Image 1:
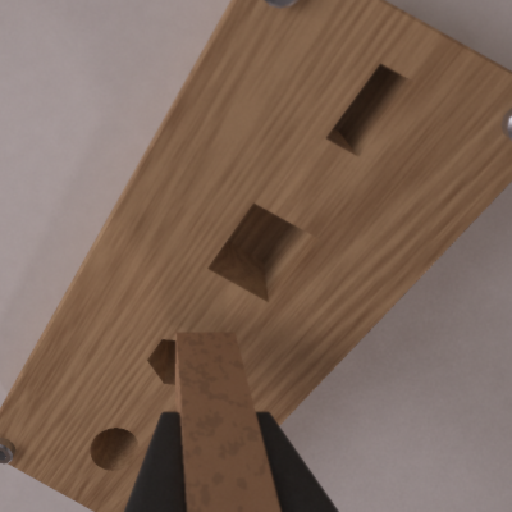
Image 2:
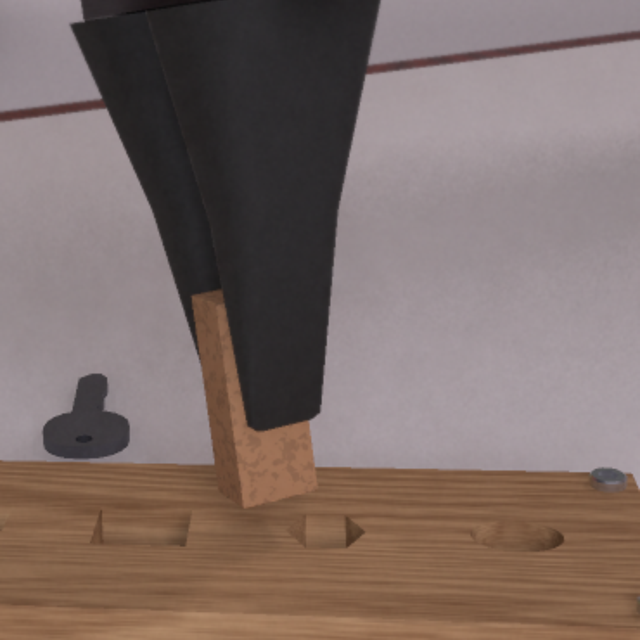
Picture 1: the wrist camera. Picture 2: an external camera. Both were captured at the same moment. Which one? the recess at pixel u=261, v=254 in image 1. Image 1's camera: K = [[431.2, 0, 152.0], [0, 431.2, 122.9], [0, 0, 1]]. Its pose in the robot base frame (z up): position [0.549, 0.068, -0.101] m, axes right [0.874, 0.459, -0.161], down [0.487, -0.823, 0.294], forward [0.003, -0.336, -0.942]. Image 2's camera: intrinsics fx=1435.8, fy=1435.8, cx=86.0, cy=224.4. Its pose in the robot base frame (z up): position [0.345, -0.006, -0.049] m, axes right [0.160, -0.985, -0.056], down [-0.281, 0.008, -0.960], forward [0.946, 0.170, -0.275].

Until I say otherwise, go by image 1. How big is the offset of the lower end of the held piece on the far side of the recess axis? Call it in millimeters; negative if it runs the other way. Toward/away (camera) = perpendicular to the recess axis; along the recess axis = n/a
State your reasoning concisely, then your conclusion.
Image 1: tip at (204,362), recess at (261,254)
Image 2: tip at (267,491), recess at (142,526)
Let g be the gap along the axis, d the offset away from image 1's camera, and s the offset to the right in image 1
s ≈ -11.3 mm
In image 1 it looks 19.3 mm out along the axis: 0.56 g + 0.83 d + 0.09 s = 19.3
In image 2 it looks 5.1 mm out along the axis: 0.88 g + 0.19 d + 0.43 s = 5.1
Solving: g = 7.1 mm, d = 19.7 mm
So: 19.7
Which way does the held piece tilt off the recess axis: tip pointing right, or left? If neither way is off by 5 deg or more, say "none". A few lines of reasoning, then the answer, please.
Tip at (204,362)
20 mm back along its center line: (219,467)
If it were straight, that would be at (198,470)
The difference has a component of 22.0 px right
At about 6.72 px/mm, that's 22.0 / 6.72 = 3.3 mm
Its rear end leans asin(3.3 / 20) = 9° that way, so its tip points left
So: left
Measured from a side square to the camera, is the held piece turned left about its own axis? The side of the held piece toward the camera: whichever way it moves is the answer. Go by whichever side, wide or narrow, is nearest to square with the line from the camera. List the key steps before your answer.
Across its tip, its midline runs from (175,362) to (233,362)
Square to the camera, that would run from (175,365) to (232,358)
So it's rolled about 9° right
So: no
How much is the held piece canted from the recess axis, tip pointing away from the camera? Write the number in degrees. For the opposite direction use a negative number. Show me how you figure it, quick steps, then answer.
Tip at (204,362)
20 mm back along its center line: (219,467)
If it were straight, that would be at (198,470)
The difference has a component of 3.0 px toward the camera
At about 4.82 px/mm, that's 3.0 / 4.82 = 0.6 mm
Its rear end leans asin(0.6 / 20) = 2° that way, so its tip points away from the camera
So: 2
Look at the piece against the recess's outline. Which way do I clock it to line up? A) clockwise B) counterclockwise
A
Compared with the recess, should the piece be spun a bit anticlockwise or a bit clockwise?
clockwise
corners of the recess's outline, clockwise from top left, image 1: (253,202), (319,239), (268,302), (207,268)
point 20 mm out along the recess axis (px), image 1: (271,332)
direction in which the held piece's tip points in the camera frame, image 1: [0.00, -0.26, 0.97]
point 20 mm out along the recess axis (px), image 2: (137,425)
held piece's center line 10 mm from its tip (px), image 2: (260,438)
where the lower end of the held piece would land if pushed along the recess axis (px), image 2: (268,527)
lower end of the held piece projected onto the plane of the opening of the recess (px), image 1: (205,334)
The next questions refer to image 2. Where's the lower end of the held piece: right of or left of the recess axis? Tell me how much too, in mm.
22.9 mm right
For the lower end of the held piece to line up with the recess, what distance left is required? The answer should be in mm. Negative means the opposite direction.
22.9
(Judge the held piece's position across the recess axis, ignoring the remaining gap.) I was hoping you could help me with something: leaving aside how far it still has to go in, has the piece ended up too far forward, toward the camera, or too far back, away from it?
forward
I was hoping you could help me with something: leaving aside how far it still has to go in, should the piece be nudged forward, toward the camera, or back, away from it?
back
